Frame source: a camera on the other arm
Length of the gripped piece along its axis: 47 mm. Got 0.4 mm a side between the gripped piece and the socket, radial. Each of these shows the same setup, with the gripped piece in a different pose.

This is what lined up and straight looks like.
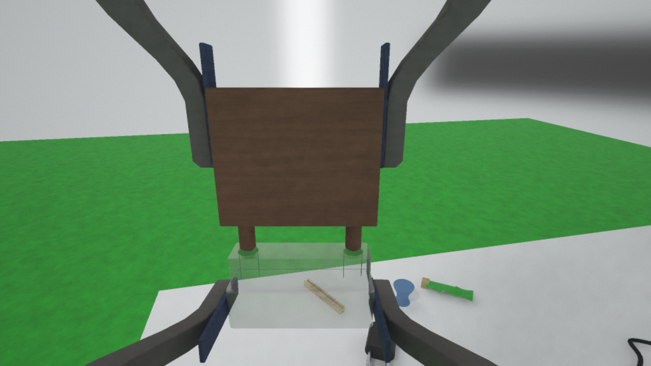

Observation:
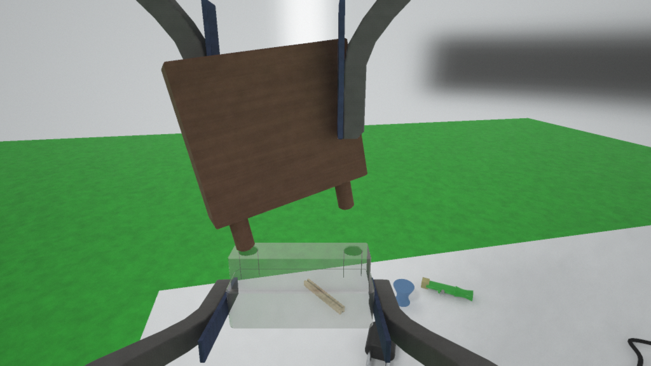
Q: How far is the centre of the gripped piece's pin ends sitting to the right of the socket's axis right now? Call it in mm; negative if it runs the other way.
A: 0

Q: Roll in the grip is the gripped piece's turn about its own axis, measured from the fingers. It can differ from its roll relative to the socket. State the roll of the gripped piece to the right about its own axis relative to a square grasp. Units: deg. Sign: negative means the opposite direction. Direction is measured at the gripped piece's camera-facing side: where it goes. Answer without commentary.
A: 30

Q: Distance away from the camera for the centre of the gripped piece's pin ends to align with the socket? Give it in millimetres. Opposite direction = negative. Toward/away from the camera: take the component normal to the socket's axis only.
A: 4
